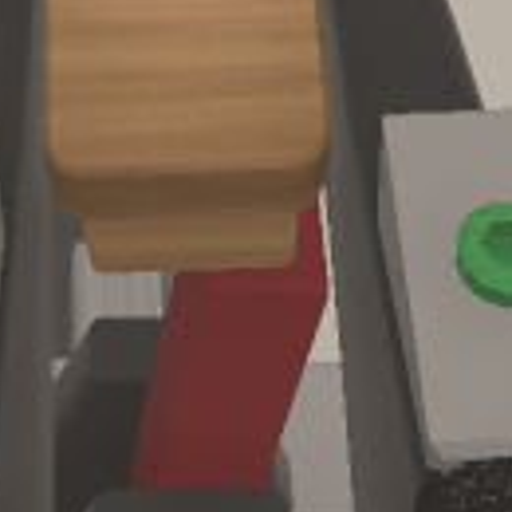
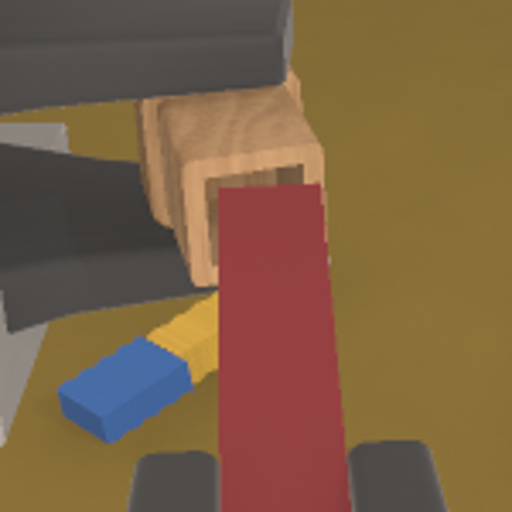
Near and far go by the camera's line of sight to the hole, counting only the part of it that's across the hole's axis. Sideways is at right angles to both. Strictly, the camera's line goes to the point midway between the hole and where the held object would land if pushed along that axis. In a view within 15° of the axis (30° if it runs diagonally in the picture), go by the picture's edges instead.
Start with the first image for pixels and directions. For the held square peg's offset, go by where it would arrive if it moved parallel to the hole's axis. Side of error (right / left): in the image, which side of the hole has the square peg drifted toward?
Right

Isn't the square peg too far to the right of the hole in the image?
Yes

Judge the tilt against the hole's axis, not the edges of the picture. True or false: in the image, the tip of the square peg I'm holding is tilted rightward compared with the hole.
True

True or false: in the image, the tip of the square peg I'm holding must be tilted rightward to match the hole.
False

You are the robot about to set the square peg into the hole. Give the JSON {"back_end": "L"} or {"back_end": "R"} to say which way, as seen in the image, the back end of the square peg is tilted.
{"back_end": "L"}

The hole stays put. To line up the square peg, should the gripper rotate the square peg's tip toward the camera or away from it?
Rotate the tip 12° toward the camera.

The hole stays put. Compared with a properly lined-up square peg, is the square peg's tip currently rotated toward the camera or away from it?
The tip is rotated 12° away from the camera.

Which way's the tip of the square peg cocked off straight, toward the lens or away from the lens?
Away
